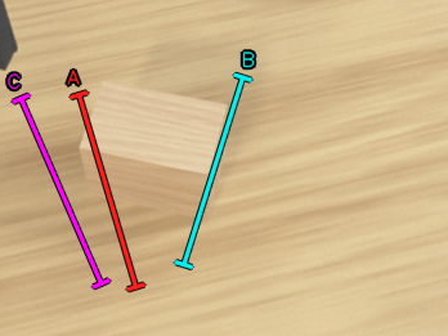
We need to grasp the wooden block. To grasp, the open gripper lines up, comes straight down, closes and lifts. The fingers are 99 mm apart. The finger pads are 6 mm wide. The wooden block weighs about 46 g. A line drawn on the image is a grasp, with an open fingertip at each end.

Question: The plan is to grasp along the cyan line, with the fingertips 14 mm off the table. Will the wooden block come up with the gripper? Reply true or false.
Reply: true
